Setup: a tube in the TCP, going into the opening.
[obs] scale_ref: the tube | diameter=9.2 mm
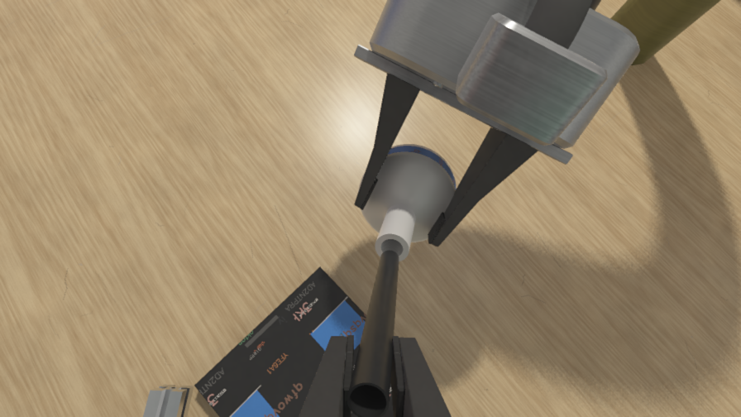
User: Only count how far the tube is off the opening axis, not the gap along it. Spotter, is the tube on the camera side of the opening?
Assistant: No

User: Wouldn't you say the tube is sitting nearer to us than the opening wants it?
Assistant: No

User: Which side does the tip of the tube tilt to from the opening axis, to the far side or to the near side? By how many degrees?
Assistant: 19 deg to the far side

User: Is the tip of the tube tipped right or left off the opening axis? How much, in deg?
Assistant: 2 deg left
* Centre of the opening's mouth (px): [391, 248]
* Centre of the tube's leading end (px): [389, 259]
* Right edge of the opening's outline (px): [402, 251]
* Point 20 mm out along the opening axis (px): [384, 274]
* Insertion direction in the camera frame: [0.22, -0.46, 0.86]

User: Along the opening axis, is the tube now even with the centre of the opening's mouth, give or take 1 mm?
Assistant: No
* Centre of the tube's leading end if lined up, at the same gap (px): [389, 256]
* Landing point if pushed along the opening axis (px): [391, 251]
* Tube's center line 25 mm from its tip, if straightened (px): [379, 295]
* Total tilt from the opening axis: 19 deg
